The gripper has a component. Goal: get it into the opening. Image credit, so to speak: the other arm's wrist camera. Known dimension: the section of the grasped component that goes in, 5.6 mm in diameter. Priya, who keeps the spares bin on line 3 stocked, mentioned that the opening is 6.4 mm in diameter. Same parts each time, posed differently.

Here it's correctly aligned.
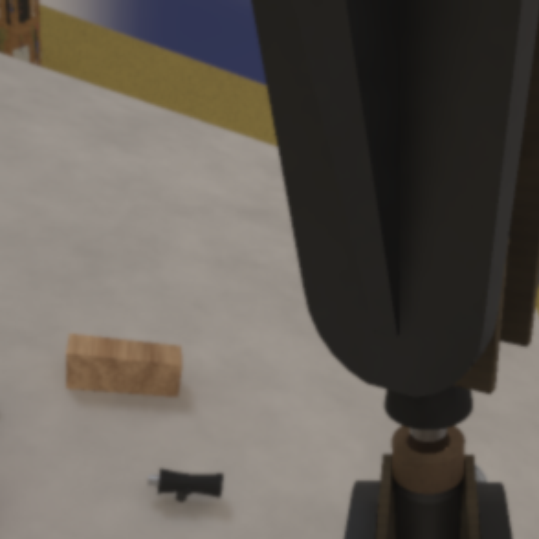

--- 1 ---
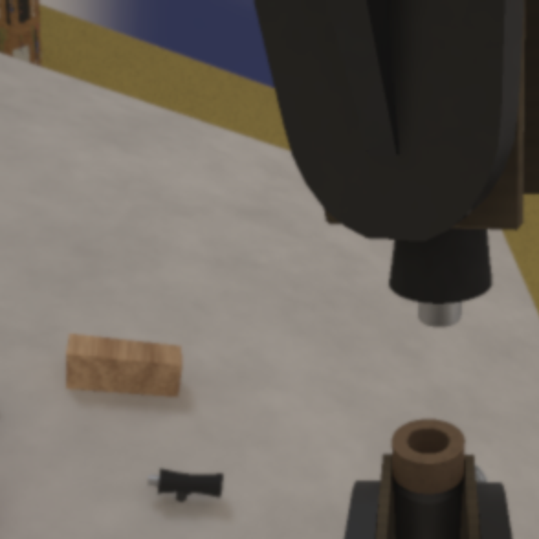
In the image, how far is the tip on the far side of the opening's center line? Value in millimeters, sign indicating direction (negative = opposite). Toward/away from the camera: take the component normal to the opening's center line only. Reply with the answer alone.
-0.8
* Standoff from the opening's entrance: 20.6 mm

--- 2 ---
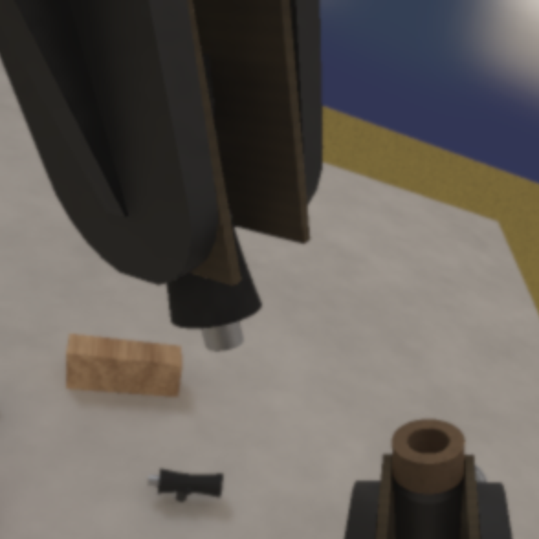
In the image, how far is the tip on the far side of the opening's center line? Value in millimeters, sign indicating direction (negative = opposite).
9.7
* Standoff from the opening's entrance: 14.5 mm

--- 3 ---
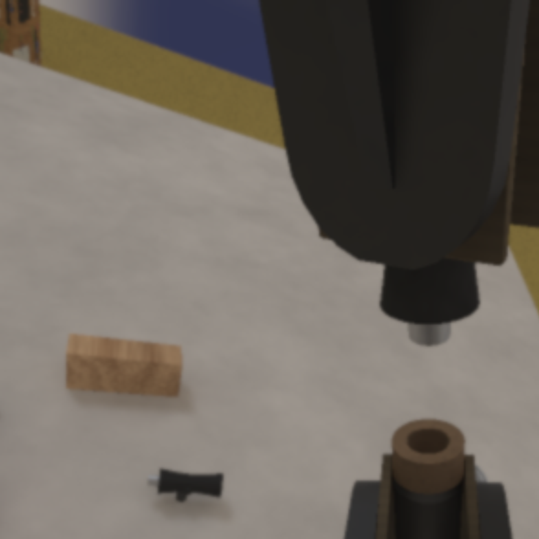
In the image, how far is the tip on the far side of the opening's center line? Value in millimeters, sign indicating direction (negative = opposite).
0.0
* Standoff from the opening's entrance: 17.5 mm

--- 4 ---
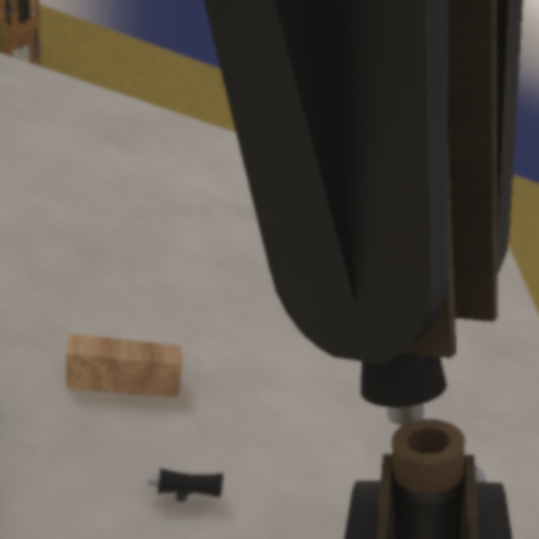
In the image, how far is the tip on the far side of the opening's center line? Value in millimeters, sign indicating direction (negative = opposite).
2.0
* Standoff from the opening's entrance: 3.1 mm
